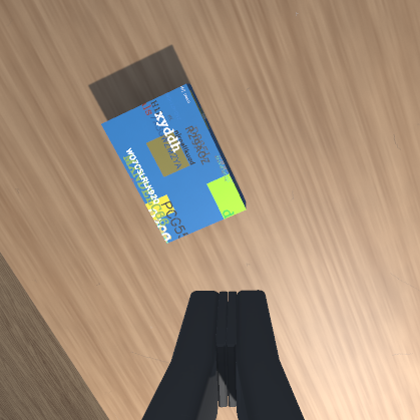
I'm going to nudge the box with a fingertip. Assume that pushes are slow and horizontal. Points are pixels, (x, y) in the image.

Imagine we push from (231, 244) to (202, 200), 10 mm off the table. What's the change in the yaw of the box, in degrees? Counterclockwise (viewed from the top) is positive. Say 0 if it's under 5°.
0
